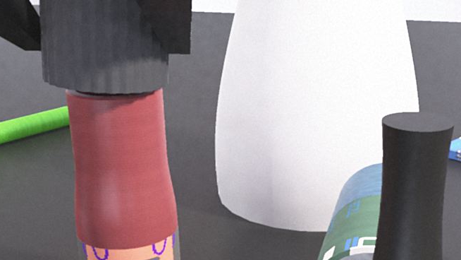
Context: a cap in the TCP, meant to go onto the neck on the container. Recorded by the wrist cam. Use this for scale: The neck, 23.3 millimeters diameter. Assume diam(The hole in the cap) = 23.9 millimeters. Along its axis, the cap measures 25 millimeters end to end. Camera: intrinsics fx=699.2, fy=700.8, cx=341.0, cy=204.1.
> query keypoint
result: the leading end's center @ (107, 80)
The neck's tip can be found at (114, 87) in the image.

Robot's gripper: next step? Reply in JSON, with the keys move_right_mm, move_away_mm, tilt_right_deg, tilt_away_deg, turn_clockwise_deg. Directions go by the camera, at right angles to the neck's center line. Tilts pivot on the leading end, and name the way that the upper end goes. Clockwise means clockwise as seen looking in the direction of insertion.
{"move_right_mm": 1.6, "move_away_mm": 4.4, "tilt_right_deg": -5, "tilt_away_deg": -1, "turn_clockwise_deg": 0}

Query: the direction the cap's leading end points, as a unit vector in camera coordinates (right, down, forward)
[-0.10, 0.93, 0.34]

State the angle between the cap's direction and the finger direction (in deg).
57°

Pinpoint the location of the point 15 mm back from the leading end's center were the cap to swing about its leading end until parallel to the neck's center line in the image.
(100, 17)

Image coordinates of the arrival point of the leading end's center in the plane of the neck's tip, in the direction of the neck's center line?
(108, 91)

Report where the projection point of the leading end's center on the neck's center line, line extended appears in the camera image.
(113, 76)
